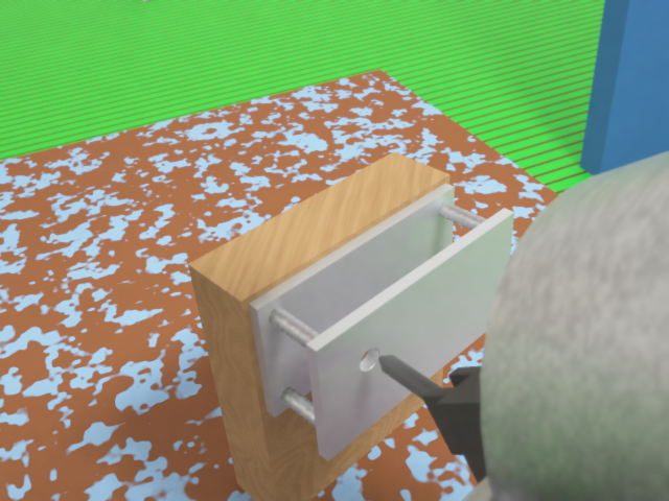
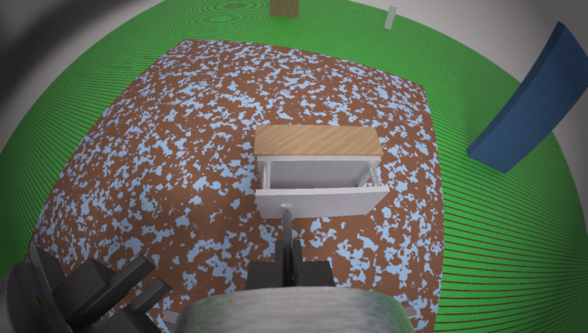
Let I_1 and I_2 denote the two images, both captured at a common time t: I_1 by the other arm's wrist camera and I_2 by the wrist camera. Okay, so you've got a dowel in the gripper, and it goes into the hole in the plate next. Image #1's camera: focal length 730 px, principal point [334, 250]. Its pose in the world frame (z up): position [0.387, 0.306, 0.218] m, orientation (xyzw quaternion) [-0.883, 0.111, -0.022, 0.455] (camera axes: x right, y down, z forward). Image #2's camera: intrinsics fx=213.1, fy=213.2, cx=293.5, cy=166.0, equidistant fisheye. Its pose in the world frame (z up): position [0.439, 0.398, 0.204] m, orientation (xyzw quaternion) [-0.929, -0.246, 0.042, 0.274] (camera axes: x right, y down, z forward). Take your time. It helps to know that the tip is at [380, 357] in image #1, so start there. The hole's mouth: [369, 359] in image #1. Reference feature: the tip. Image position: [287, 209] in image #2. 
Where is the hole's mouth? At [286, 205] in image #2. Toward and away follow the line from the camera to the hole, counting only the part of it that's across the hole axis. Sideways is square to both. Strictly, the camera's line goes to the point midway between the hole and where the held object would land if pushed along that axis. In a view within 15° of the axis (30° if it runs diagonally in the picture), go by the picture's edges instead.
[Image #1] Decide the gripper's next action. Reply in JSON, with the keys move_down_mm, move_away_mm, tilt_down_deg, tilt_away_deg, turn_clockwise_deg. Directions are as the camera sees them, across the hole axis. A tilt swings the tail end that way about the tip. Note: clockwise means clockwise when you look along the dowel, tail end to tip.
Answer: {"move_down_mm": 1.9, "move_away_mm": 2.4, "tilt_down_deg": -1, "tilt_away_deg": 1, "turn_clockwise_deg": 0}
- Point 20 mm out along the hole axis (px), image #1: [427, 398]
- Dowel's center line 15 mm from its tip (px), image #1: [423, 387]
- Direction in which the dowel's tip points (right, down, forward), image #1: [-0.67, -0.40, 0.62]
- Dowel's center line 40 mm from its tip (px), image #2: [288, 277]
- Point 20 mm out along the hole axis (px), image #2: [287, 236]
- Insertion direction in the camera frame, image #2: [-0.04, -0.85, 0.53]
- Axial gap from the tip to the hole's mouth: 4 mm
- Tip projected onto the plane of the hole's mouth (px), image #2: [287, 203]
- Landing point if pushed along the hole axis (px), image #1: [369, 350]
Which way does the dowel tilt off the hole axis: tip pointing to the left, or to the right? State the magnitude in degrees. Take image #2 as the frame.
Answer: Right, 1 degree
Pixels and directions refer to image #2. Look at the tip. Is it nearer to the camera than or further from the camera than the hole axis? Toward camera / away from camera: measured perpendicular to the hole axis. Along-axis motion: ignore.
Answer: Nearer
